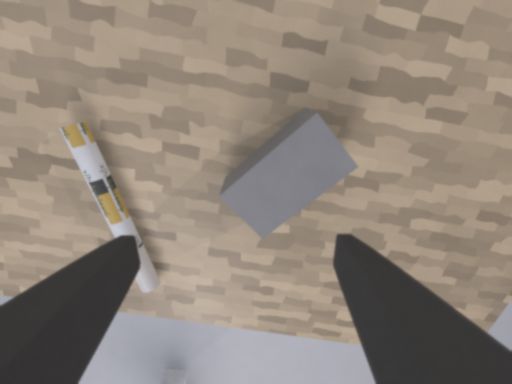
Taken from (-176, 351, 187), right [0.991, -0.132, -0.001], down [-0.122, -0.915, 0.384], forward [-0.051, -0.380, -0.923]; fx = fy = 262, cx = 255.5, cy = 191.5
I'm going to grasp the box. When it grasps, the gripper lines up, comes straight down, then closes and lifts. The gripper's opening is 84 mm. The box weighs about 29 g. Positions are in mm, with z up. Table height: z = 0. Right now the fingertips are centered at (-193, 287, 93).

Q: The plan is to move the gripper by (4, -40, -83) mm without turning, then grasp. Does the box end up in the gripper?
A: No

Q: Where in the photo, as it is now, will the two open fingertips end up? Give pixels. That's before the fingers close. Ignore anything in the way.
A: (203, 229) and (311, 228)

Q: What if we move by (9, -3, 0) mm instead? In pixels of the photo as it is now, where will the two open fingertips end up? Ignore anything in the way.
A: (159, 254) and (354, 252)

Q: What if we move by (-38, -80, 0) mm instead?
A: (115, 377) and (268, 377)
